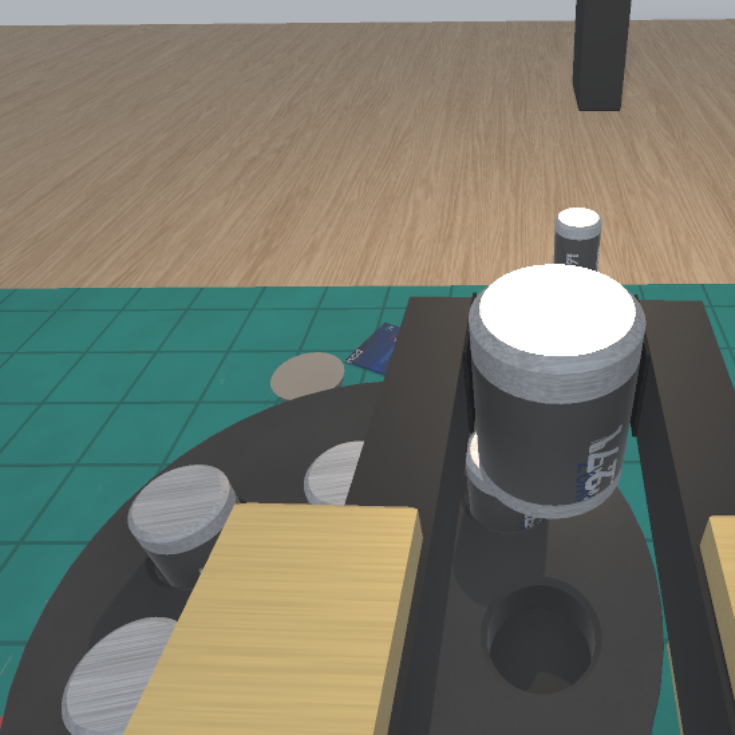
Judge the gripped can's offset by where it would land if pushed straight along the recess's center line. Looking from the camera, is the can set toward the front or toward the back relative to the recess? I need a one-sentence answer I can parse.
It is set toward the front.

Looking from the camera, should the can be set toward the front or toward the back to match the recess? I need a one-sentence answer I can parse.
It should be set toward the back.

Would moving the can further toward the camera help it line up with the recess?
No

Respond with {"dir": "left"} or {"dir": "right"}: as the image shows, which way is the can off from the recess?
{"dir": "right"}

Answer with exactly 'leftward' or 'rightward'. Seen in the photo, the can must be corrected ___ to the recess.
leftward
